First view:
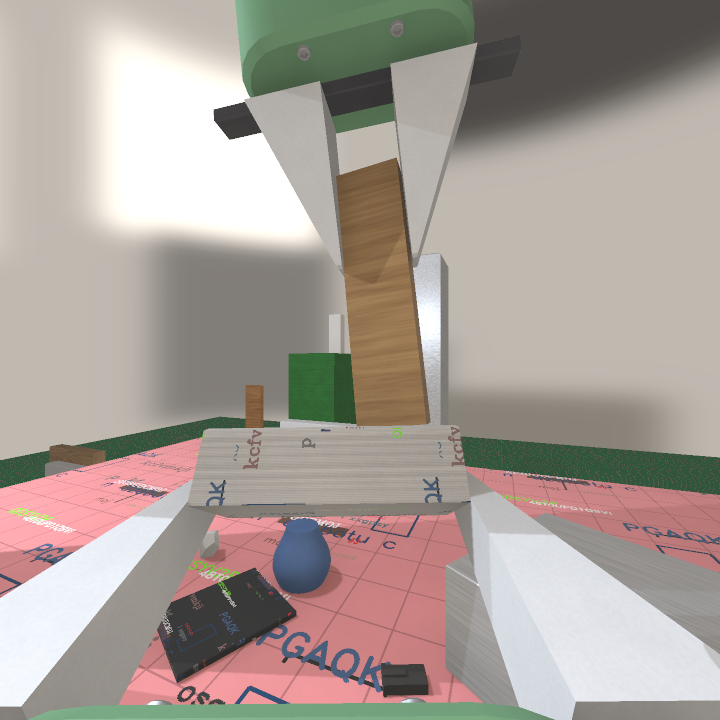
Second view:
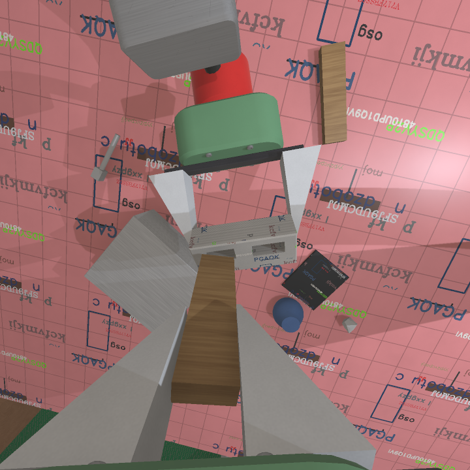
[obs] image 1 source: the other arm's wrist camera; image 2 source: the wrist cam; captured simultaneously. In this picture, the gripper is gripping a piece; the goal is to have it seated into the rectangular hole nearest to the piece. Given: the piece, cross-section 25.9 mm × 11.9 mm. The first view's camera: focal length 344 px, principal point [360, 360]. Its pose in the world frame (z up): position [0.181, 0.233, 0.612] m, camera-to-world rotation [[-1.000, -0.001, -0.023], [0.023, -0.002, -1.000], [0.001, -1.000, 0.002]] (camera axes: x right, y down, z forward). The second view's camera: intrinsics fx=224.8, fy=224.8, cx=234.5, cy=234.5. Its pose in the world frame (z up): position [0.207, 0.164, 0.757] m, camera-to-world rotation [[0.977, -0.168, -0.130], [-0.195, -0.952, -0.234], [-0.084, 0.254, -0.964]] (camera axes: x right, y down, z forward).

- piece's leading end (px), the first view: [394, 425]
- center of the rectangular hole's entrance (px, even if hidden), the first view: [389, 436]
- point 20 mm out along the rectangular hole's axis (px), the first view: [387, 386]
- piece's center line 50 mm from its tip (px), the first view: [381, 298]
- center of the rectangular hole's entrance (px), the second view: [219, 255]
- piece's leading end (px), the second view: [217, 262]
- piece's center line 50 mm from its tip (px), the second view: [213, 302]
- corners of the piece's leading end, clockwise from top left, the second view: [201, 253], [234, 257], [232, 270], [200, 266]
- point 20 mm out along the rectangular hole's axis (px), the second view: [218, 275]
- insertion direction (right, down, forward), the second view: [-0.02, -0.69, 0.72]
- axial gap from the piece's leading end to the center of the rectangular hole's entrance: 4.6 mm
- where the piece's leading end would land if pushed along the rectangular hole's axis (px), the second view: [217, 257]
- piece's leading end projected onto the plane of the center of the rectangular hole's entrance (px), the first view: [395, 437]

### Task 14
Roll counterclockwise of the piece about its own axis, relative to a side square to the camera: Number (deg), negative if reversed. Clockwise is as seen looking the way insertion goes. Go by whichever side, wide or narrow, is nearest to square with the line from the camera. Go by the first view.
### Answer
-12.9

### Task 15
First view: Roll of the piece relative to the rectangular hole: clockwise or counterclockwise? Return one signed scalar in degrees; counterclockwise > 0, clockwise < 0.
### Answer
-18.4

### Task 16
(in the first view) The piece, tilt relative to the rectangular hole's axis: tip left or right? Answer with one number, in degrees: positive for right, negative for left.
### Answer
2.3

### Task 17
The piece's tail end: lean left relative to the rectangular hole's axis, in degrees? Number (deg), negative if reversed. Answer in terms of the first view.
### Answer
2.3

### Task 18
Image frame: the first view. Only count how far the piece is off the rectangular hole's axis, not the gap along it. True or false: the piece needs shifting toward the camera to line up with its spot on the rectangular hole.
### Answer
True

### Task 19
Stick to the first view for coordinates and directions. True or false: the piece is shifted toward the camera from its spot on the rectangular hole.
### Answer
False

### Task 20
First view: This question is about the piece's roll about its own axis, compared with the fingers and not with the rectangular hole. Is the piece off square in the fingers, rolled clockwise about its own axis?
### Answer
yes

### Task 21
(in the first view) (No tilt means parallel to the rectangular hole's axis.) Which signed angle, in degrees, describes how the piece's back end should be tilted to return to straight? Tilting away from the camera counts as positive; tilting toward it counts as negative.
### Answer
+21.6°

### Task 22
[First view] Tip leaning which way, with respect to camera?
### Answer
Away from the camera.
